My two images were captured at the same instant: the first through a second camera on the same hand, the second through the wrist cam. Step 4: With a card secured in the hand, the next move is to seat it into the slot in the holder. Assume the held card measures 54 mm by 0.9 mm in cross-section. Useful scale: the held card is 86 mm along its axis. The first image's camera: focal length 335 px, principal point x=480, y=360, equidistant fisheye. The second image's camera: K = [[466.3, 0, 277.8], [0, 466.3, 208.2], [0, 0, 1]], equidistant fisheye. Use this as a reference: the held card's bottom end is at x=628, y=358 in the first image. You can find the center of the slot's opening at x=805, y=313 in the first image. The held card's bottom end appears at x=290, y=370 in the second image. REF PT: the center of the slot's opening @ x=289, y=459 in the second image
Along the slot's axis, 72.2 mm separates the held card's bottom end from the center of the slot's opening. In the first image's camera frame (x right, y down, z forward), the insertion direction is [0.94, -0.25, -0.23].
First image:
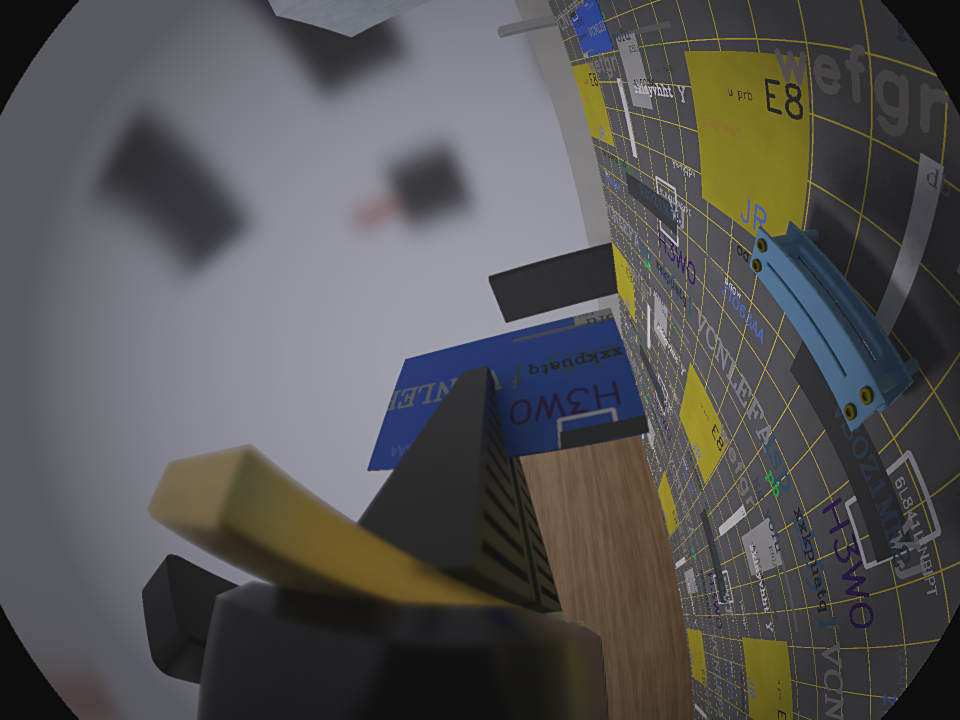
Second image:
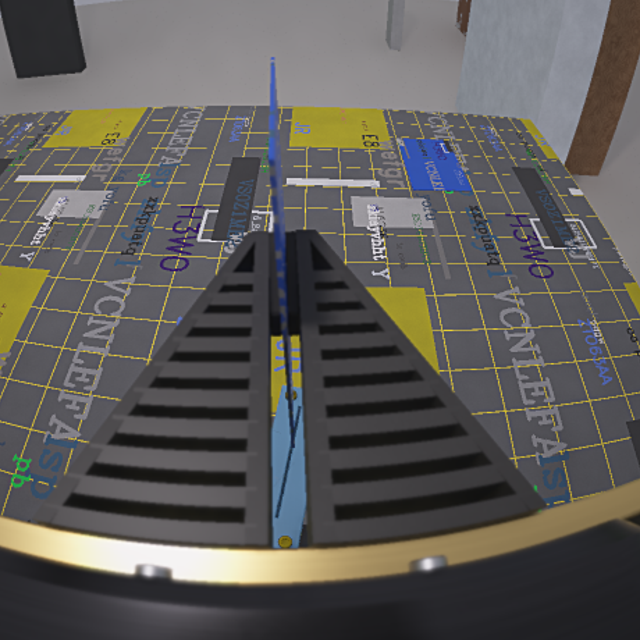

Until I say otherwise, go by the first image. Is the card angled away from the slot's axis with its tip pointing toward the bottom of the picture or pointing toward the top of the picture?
down
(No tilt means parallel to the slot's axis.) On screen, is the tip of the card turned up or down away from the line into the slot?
down
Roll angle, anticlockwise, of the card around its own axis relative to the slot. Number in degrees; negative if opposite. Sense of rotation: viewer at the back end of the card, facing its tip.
11.9
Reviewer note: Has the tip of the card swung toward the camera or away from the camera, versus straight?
The tip has swung 4.8° toward the camera.
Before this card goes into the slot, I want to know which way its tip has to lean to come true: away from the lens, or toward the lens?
Away from the lens
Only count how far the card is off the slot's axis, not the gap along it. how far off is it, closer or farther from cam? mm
farther, 1.2 mm
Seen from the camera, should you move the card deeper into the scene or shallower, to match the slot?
Shallower
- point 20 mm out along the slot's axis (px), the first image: x=767, y=325
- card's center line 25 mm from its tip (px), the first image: x=549, y=376
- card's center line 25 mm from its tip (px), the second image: x=287, y=315
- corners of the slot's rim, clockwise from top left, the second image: x=298, y=407, x=300, y=408, x=278, y=515, x=275, y=514
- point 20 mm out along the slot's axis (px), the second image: x=289, y=442
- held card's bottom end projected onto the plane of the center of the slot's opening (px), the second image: x=290, y=454
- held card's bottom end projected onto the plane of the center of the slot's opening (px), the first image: x=802, y=307
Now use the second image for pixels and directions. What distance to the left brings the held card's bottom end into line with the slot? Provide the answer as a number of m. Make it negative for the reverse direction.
0.0005
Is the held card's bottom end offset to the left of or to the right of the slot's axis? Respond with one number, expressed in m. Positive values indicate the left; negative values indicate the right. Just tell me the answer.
-0.0005
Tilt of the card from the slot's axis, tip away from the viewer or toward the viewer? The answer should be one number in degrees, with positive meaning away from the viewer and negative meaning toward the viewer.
-4.8
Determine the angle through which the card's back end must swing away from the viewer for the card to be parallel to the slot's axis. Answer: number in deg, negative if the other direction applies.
-4.8
